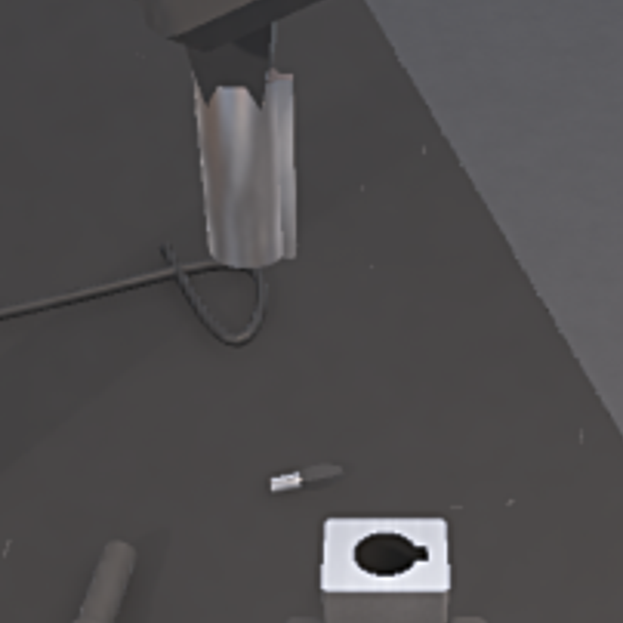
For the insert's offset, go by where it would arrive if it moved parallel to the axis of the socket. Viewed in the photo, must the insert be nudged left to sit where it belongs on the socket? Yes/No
No
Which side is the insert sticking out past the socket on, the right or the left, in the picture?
left
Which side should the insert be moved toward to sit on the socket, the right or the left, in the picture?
right
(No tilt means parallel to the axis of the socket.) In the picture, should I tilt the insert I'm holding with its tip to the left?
No
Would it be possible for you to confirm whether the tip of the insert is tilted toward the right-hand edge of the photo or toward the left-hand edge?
It is tilted toward the left-hand edge.
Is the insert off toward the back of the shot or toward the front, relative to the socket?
Toward the back
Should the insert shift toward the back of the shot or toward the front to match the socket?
Toward the front
